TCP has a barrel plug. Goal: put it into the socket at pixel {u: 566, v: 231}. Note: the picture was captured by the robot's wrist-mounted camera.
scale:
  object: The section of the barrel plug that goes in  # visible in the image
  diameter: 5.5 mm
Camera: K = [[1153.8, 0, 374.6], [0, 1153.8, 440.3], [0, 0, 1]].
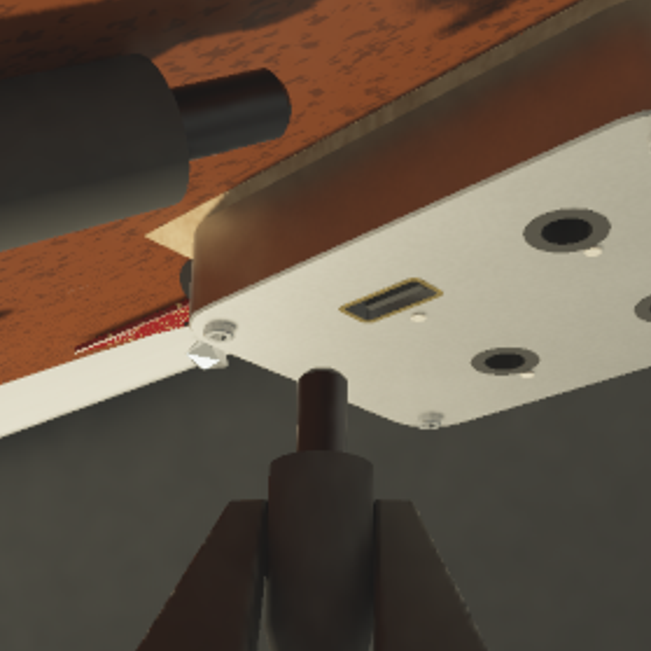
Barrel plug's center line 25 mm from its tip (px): (319, 596)
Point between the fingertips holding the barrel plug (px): (321, 514)
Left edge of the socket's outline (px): (540, 232)
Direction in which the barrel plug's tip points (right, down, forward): [0.00, -0.94, 0.35]
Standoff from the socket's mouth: 20.0 mm
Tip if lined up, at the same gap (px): (577, 386)
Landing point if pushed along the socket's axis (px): (325, 216)
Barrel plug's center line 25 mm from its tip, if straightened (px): (319, 597)
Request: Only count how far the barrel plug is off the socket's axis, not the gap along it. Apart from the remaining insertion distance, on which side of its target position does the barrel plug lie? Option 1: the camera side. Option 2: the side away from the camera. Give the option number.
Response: 1
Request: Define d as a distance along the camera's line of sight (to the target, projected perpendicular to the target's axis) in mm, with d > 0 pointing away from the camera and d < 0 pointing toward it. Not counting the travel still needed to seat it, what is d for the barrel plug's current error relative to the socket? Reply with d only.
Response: -5.6
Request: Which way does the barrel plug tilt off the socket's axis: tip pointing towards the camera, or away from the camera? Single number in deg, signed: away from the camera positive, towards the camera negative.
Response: +1
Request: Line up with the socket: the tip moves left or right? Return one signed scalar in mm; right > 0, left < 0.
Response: +28.3
